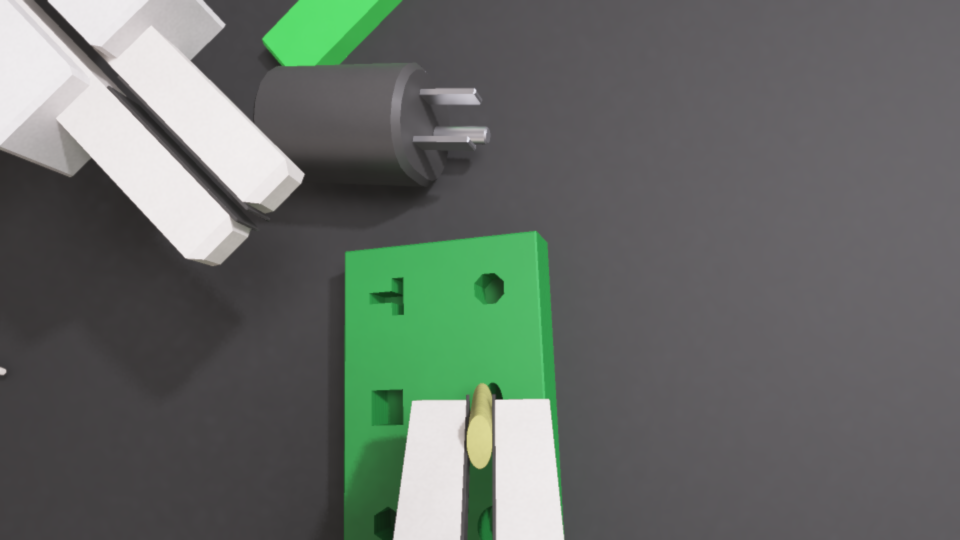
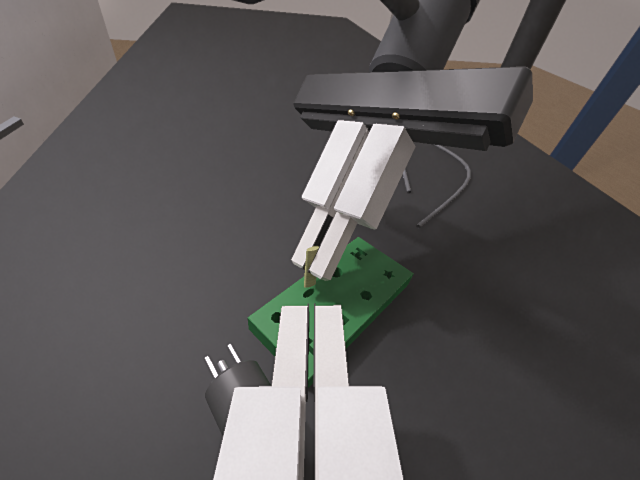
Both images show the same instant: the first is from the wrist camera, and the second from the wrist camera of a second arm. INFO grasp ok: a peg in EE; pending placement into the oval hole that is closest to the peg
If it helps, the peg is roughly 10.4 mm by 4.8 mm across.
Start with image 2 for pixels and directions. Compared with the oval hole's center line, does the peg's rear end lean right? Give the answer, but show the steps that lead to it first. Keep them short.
Tip at (309, 284)
20 mm back along its center line: (312, 258)
If it were straight, that would be at (312, 264)
The difference has a component of 1.8 px left
At about 1.57 px/mm, that's 1.8 / 1.57 = 1.1 mm
Its rear end leans asin(1.1 / 20) = 3° that way, so its tip points right
Final answer: No
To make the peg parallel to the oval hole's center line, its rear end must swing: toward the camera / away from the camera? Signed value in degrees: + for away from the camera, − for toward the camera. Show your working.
Tip at (309, 284)
20 mm back along its center line: (312, 258)
If it were straight, that would be at (312, 264)
The difference has a component of 7.9 px away from the camera
At about 1.15 px/mm, that's 7.9 / 1.15 = 6.9 mm
Its rear end leans asin(6.9 / 20) = 20° that way, so its tip points toward the camera
Final answer: -20
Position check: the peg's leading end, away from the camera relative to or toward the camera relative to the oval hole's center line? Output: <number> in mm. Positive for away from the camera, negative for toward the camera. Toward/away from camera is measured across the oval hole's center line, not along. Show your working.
Image 2: tip at (309, 284), oval hole at (308, 292)
Image 1: tip at (482, 405), oval hole at (493, 404)
Let g be the gap along the axis, d the offset away from image 2's camera, and s the offset to the right in image 2
s ≈ 0.0 mm
In image 2 it looks 5.6 mm out along the axis: 0.6 g + 0.8 d = 5.6
In image 1 it looks 2.6 mm out along the axis: 0.28 g - 0.54 d + 0.8 s = 2.6
Solving: g = 9.3 mm, d = 0.0 mm
Final answer: 0.0
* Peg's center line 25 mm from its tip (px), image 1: (479, 439)
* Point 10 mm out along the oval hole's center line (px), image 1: (481, 405)
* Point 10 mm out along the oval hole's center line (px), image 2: (310, 284)
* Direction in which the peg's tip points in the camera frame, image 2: [-0.07, 0.91, 0.40]
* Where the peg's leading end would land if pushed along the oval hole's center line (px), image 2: (308, 292)
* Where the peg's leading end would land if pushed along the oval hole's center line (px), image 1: (493, 404)
